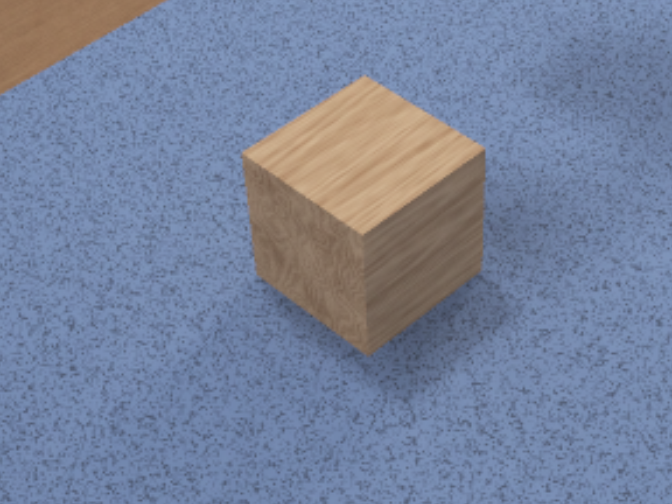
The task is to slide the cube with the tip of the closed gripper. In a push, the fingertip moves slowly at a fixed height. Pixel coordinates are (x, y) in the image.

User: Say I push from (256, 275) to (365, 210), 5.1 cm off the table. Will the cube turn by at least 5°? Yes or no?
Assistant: Yes
